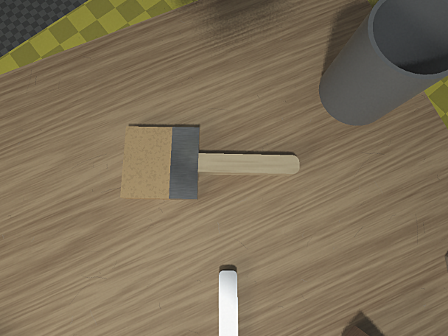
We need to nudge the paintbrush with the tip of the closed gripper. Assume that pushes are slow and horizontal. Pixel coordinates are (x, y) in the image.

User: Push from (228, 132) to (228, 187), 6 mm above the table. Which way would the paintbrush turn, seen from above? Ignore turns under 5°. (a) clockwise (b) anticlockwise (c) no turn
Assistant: a
